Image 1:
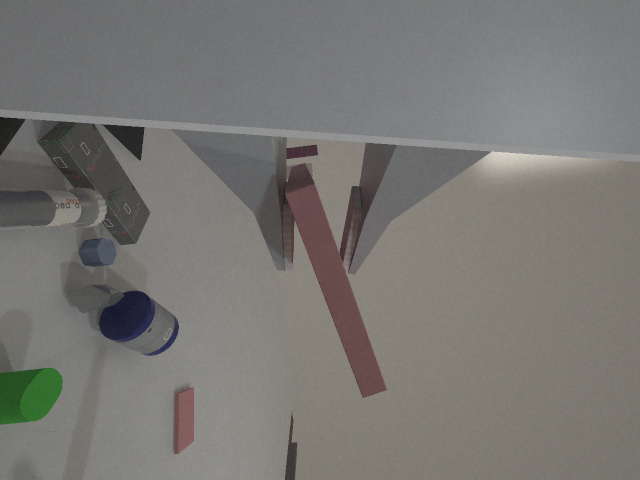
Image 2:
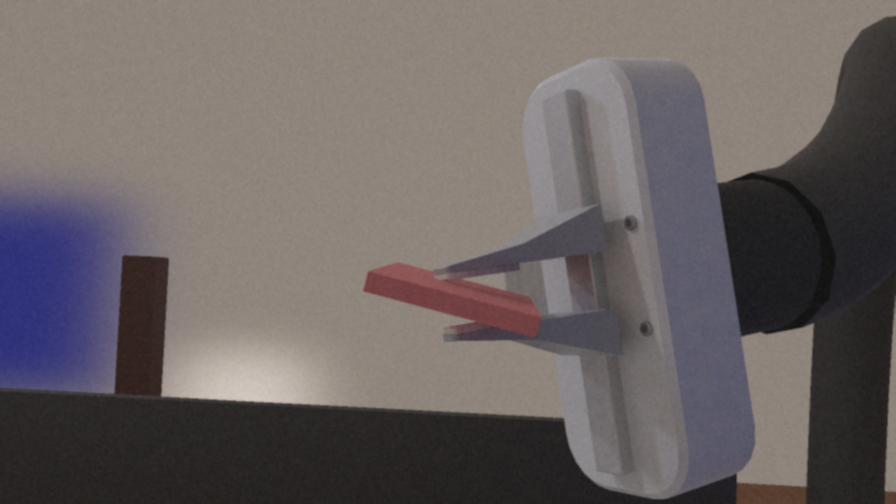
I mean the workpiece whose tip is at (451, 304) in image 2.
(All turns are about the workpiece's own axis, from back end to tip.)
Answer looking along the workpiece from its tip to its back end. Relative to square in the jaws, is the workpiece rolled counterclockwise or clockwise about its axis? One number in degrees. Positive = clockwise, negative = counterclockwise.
23.0
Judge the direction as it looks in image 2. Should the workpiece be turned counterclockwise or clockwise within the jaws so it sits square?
Counterclockwise
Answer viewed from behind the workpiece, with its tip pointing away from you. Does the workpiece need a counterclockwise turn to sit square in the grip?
No
